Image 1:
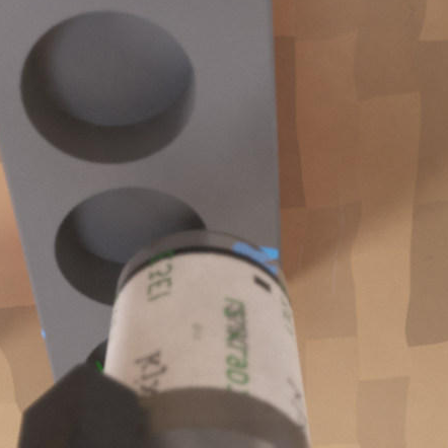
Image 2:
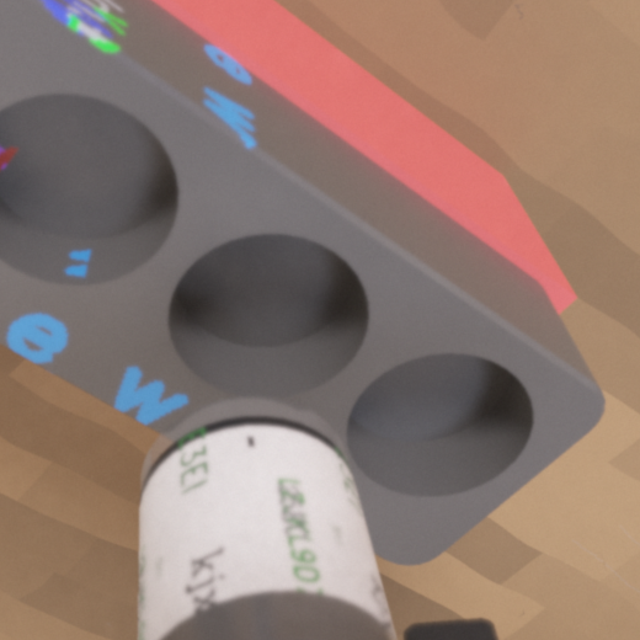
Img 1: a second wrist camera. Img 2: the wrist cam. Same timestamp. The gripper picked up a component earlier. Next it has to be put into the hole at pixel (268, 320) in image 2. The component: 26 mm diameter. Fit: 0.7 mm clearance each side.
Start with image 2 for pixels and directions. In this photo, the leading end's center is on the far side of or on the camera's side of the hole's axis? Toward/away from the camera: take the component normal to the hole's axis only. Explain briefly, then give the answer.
Image 2: leading end at (243, 467), hole at (268, 320)
Image 1: leading end at (202, 290), hole at (132, 250)
Let g be the gap along the axis, d the offset away from image 2's camera, and s the offset to the right in image 2
s ≈ -4.4 mm
In image 2 it looks 18.1 mm out along the axis: 0.59 g + 0.81 d + 0.02 s = 18.1
In image 1 it looks 5.6 mm out along the axis: 0.66 g - 0.57 d - 0.49 s = 5.6
Solving: g = 15.1 mm, d = 11.5 mm
Answer: Far side

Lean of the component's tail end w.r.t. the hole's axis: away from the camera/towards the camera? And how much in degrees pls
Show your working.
Leading end at (243, 467)
20 mm back along its center line: (260, 602)
If it were straight, that would be at (248, 605)
The difference has a component of 2.2 px towards the camera
At about 6.34 px/mm, that's 2.2 / 6.34 = 0.3 mm
Its tail end leans asin(0.3 / 20) = 1° that way, so its leading end points away from the camera
Answer: 1° towards

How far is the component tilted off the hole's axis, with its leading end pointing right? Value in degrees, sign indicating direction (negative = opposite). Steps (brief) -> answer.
Leading end at (243, 467)
20 mm back along its center line: (260, 602)
If it were straight, that would be at (248, 605)
The difference has a component of 12.5 px right
At about 9.33 px/mm, that's 12.5 / 9.33 = 1.3 mm
Its tail end leans asin(1.3 / 20) = 4° that way, so its leading end points left
Answer: -4
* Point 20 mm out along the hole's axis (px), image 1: (129, 341)
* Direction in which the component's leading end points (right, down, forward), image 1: [0.04, -0.42, 0.91]
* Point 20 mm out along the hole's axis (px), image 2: (277, 422)
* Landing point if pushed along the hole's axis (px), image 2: (241, 388)
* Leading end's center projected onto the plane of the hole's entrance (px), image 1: (197, 225)

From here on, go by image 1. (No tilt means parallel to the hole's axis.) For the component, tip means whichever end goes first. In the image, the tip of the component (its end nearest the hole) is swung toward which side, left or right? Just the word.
right

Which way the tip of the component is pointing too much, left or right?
It points too much to the right.

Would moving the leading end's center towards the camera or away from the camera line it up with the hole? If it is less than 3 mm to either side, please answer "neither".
Away
